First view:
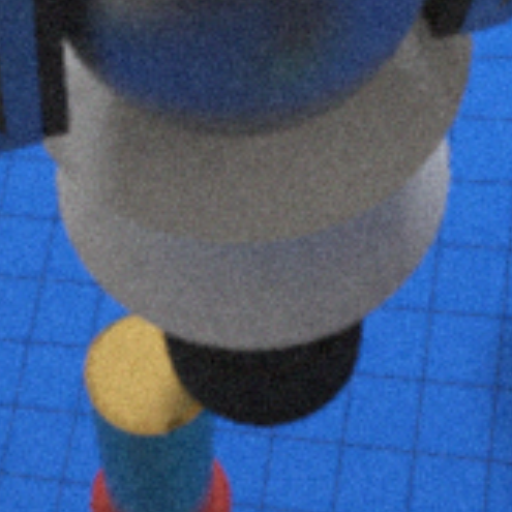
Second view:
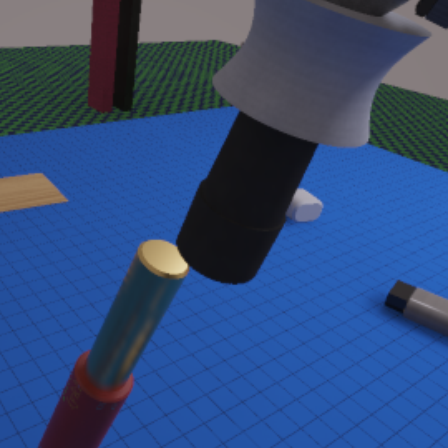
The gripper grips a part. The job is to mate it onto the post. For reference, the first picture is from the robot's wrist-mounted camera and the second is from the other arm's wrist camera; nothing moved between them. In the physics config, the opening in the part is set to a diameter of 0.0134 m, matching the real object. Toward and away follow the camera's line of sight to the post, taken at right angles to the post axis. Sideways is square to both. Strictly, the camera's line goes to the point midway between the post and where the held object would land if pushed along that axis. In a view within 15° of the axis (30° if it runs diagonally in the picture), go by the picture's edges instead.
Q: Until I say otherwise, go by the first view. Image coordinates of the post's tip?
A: (150, 367)

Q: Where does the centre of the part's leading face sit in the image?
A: (262, 333)

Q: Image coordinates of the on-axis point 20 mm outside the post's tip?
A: (142, 280)

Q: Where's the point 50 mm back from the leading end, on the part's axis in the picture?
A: (240, 34)

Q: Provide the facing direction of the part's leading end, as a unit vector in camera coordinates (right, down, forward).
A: [0.09, 0.47, 0.88]

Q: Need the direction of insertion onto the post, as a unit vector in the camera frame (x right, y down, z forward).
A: [0.03, 0.49, 0.87]

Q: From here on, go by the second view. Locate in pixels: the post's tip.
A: (165, 256)

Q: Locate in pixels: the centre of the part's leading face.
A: (216, 255)

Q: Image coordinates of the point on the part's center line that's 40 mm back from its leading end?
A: (308, 65)

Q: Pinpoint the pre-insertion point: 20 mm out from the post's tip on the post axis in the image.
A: (202, 184)

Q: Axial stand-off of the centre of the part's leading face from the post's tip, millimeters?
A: 10 mm

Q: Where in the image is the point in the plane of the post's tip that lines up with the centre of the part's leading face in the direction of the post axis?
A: (196, 287)

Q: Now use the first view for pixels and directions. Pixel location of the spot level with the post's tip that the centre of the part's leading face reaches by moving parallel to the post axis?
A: (259, 372)

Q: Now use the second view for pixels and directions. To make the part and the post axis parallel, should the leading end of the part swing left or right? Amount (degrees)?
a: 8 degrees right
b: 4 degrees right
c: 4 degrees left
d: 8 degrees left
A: c

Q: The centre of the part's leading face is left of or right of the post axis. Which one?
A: right

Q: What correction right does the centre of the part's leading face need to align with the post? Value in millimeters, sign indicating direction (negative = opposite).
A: -9

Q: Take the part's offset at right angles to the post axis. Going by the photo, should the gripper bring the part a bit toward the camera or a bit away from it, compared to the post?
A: A bit away from the camera, 4 mm.

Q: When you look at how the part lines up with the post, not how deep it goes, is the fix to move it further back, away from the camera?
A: Yes

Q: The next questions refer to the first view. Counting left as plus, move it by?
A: 10 mm

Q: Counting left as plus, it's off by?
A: -10 mm
